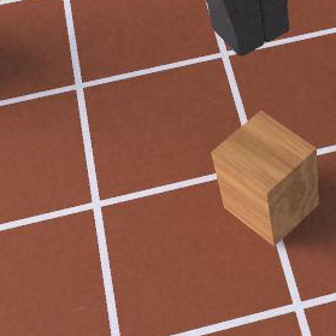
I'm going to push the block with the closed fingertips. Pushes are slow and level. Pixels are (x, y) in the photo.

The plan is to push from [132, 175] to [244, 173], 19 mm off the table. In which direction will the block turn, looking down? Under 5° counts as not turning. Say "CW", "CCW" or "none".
none
